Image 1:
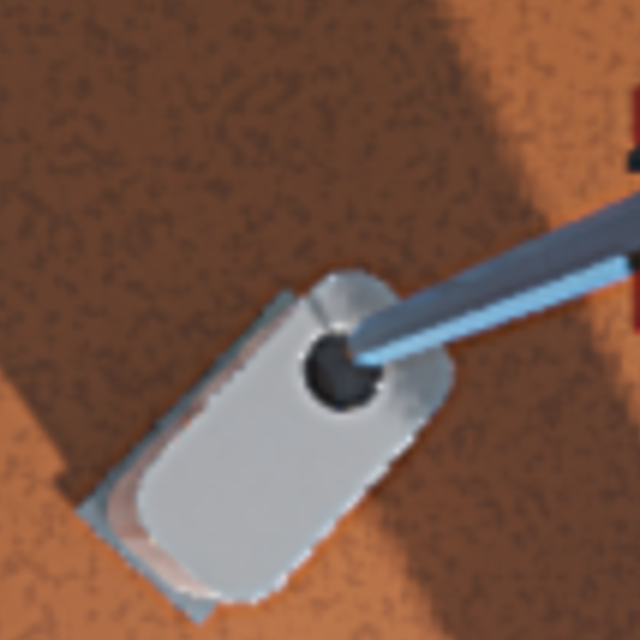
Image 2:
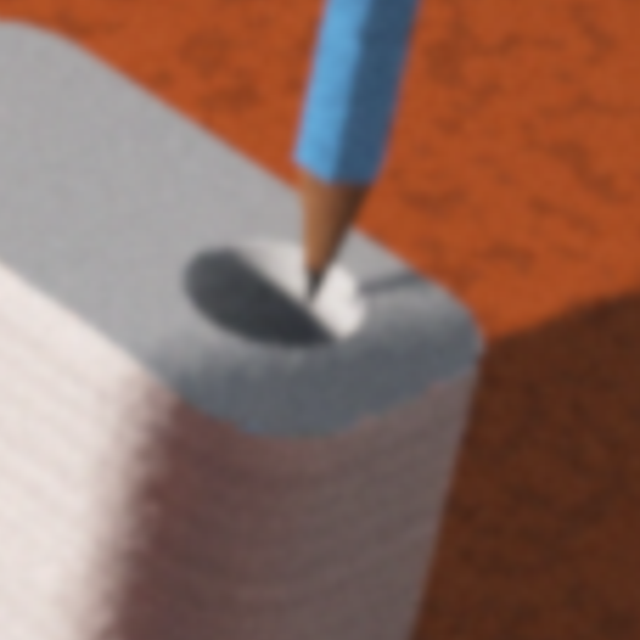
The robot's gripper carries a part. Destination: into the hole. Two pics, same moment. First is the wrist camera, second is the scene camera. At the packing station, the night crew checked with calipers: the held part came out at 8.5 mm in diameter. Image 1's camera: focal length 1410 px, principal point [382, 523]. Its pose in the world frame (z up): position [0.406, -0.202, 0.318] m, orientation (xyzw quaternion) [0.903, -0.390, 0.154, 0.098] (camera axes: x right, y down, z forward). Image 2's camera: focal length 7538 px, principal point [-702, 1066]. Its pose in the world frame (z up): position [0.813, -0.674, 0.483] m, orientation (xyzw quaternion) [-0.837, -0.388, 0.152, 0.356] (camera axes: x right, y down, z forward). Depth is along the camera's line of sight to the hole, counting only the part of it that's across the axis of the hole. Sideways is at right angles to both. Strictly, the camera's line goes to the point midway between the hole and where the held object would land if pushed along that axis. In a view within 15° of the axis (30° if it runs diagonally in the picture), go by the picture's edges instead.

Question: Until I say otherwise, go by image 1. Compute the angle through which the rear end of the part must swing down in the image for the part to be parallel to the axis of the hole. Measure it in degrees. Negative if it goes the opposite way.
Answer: -2.0

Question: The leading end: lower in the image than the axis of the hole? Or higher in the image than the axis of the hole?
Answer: Higher

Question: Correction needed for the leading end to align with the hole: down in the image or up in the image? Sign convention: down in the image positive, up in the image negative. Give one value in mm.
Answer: +2.9

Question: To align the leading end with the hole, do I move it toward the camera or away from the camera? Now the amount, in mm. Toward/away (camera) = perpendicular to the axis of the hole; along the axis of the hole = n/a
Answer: Toward, 1.8 mm

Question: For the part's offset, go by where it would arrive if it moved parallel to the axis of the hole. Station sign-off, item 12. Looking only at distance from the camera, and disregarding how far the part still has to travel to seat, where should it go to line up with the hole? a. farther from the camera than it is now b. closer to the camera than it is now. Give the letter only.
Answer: b

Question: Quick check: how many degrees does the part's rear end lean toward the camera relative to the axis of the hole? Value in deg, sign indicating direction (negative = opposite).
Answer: -1.2

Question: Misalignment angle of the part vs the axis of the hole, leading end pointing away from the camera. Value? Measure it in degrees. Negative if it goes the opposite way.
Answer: -1.2
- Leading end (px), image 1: [344, 352]
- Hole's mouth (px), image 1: [343, 369]
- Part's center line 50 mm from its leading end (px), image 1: [434, 315]
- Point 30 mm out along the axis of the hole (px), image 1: [387, 347]
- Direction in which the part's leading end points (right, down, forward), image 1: [-0.31, 0.00, 0.95]
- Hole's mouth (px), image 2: [273, 293]
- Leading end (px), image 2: [310, 299]
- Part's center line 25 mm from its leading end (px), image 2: [360, 66]
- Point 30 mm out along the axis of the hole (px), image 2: [339, 8]
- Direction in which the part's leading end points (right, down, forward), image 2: [-0.08, 0.74, 0.67]
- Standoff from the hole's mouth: 0.2 mm
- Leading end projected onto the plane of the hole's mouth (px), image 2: [310, 300]
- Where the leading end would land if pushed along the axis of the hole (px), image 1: [344, 352]
